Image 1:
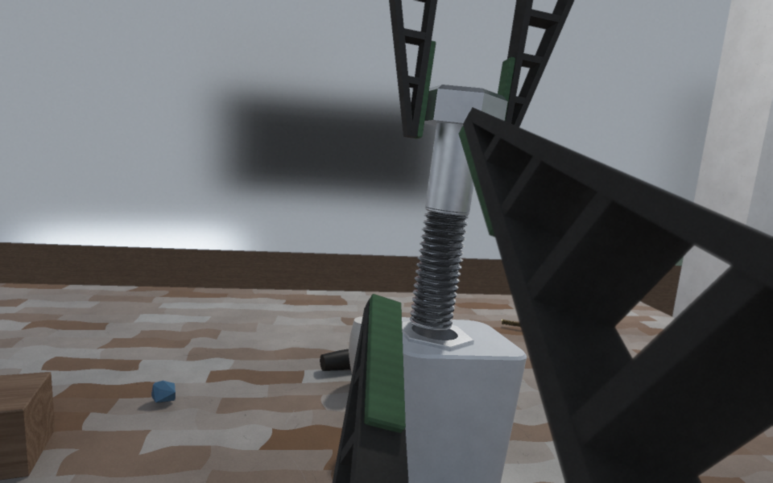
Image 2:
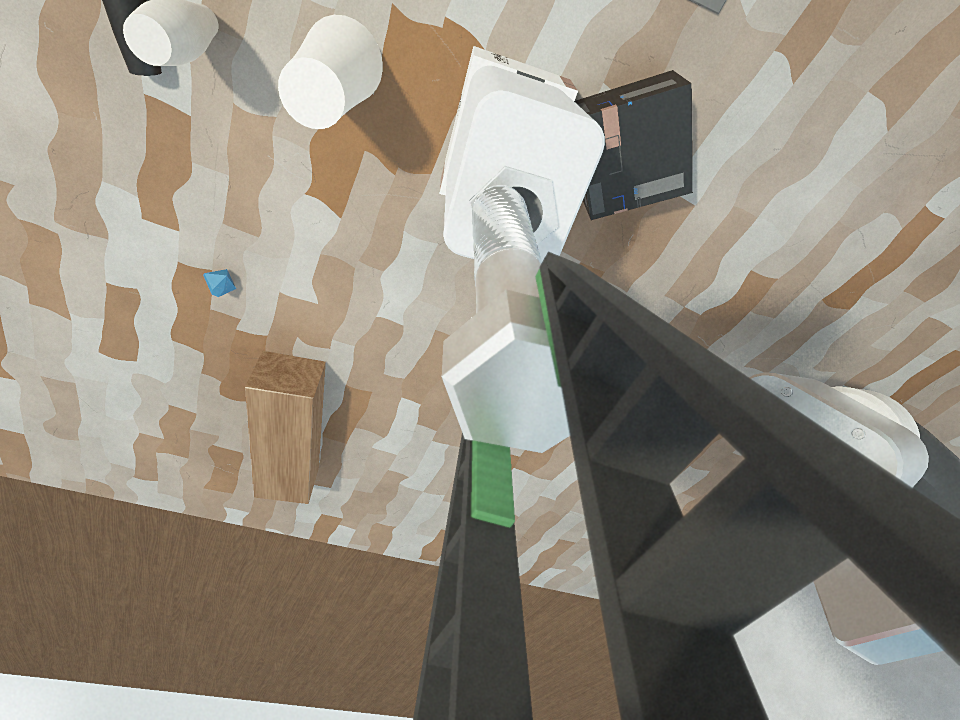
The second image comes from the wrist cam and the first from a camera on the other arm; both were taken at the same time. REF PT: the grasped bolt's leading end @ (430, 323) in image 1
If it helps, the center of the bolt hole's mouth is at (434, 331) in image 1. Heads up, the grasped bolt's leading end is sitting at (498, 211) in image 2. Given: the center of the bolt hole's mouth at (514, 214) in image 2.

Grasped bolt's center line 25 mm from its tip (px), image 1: (438, 270)
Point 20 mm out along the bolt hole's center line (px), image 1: (442, 287)
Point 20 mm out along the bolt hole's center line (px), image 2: (520, 236)
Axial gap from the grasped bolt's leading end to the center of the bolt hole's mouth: 1.3 mm
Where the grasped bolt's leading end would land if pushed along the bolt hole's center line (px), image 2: (498, 209)
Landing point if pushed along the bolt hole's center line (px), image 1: (429, 326)
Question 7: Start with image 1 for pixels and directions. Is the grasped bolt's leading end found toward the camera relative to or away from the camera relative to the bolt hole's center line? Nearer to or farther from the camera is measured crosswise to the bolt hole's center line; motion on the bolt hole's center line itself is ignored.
Away
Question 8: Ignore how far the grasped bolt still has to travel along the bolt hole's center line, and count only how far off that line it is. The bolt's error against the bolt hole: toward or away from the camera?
Away
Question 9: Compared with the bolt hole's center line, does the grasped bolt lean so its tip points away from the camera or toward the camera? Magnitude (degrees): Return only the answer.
0°
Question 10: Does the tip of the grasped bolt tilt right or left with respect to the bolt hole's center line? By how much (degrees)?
1° right
